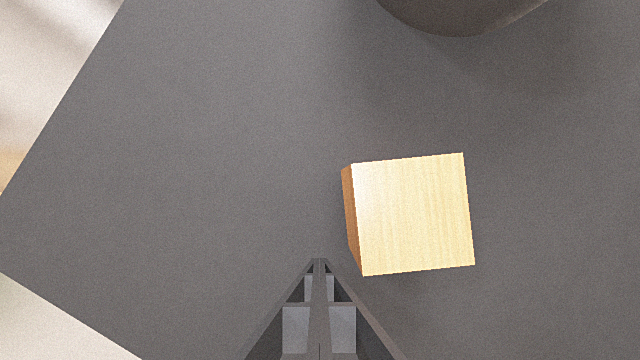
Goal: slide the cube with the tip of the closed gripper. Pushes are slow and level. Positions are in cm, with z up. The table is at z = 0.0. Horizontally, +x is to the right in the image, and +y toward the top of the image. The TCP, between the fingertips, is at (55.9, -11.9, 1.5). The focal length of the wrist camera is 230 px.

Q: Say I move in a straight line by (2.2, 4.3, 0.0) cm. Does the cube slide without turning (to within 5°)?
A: No
